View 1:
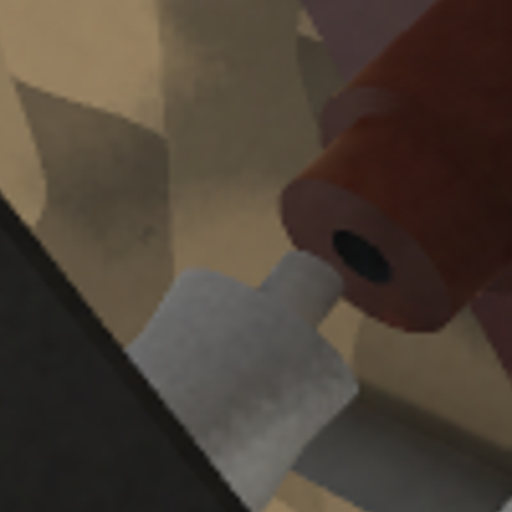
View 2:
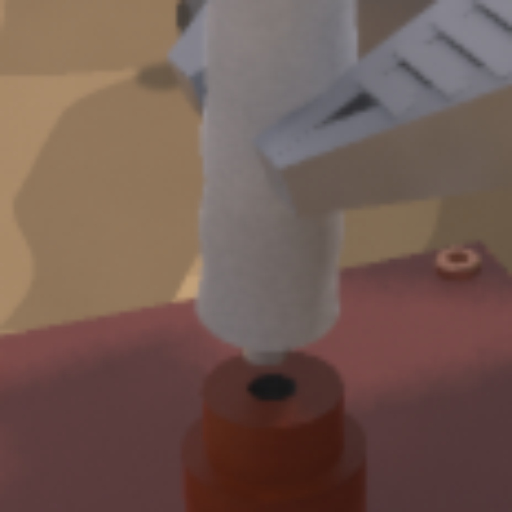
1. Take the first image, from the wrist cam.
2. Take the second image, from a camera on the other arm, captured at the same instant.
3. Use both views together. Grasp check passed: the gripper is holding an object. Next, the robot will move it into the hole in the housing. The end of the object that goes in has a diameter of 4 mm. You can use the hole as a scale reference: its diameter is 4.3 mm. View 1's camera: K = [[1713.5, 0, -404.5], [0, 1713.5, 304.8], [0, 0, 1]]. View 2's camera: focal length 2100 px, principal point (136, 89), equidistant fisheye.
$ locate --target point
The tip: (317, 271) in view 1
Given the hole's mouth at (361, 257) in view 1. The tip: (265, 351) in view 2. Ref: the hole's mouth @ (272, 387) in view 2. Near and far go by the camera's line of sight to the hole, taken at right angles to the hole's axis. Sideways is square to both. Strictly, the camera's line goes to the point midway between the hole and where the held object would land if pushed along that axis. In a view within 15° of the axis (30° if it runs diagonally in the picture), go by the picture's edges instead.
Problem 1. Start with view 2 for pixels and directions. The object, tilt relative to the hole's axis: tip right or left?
Left
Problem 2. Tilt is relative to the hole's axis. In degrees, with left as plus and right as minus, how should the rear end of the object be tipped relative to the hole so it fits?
+4°
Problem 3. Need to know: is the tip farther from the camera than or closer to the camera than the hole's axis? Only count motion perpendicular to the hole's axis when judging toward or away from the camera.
Farther
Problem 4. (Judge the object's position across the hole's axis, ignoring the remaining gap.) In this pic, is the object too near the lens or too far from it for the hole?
Too far
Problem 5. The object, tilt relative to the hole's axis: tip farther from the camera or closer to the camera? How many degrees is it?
7° farther
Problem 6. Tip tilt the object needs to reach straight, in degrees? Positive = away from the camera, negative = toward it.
-7°
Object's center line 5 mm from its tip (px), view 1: (265, 335)
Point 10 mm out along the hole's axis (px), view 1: (244, 367)
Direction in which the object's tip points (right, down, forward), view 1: [0.65, -0.75, 0.09]
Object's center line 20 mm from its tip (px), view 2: (275, 156)
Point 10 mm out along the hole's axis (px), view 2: (269, 285)
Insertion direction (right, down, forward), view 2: [0.06, 0.90, 0.42]
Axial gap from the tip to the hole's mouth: 2.8 mm
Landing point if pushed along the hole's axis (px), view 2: (266, 379)
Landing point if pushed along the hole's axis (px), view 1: (350, 240)
